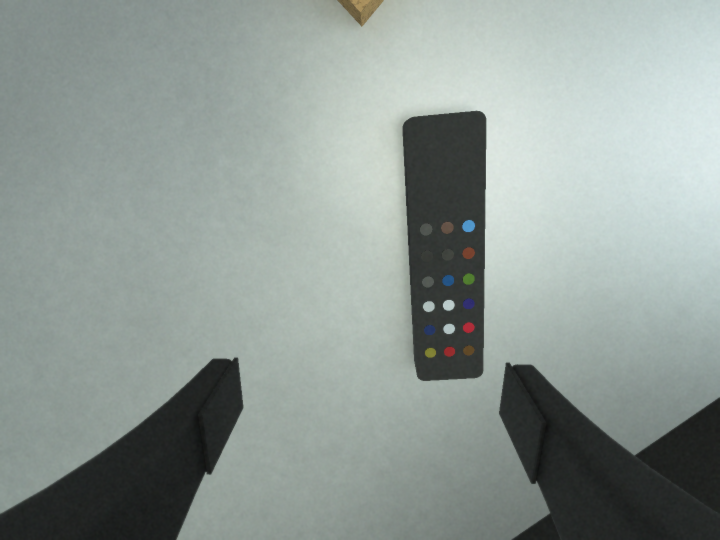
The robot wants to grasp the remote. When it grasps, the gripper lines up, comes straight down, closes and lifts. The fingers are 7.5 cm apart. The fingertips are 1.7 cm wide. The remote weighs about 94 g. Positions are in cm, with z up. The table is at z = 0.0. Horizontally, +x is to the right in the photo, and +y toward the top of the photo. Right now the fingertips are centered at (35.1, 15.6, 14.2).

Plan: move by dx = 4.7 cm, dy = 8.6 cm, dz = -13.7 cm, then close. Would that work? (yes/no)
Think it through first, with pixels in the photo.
Open fingertips: (390, 103) and (528, 103)
Their height above the table: 0.5 cm
Way in: clear.
The fingers overlap it by 1.2 cm from their tips.
They only catch its edge, so the first finger pushes it aside.
Answer: no

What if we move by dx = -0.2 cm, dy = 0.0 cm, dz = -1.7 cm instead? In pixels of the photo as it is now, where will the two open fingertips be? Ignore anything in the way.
(250, 353) and (478, 357)

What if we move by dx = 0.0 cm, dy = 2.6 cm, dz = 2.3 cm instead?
(196, 340) and (549, 346)

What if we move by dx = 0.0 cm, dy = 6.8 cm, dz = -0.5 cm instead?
(221, 137) and (527, 137)

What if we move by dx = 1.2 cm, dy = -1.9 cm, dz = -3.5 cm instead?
(306, 373) and (500, 377)
